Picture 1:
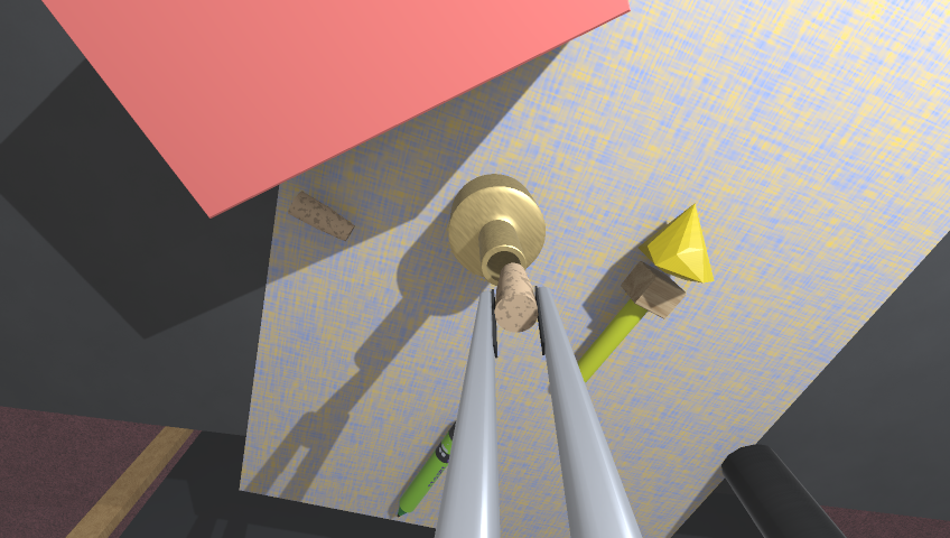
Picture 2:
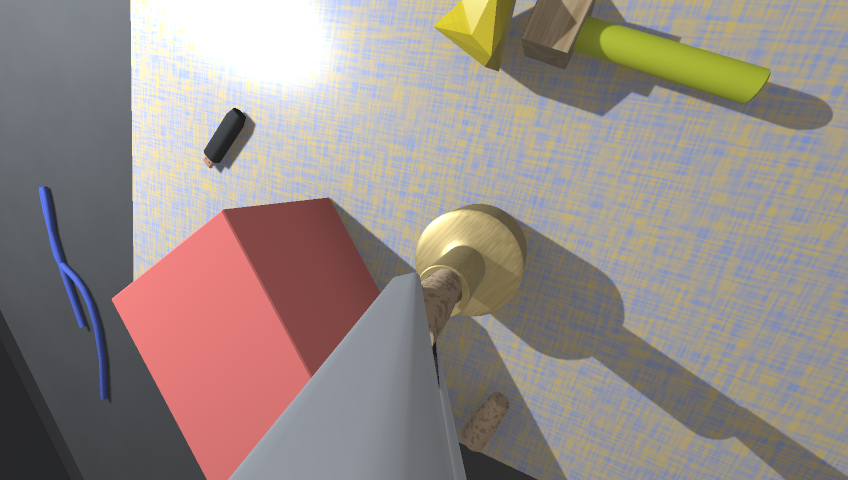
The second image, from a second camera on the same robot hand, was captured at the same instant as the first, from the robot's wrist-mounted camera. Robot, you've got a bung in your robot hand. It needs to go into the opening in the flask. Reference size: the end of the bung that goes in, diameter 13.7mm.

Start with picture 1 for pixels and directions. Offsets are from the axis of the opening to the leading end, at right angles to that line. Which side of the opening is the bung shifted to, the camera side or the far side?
The far side, 3.5 mm.
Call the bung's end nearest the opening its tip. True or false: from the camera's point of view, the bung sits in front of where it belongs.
False
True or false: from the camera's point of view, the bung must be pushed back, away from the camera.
False
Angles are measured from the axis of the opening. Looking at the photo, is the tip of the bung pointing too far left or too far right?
It's pointing too far right.
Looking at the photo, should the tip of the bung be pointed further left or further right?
It should be pointed further left.
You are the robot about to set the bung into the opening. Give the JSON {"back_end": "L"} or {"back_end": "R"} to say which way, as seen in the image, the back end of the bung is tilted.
{"back_end": "L"}
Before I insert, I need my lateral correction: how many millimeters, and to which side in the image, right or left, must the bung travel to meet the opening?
3.0 mm, left
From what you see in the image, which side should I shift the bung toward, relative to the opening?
The left
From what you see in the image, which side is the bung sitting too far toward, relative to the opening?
The right
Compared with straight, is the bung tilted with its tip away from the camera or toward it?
It's tilted with its tip away from the camera.
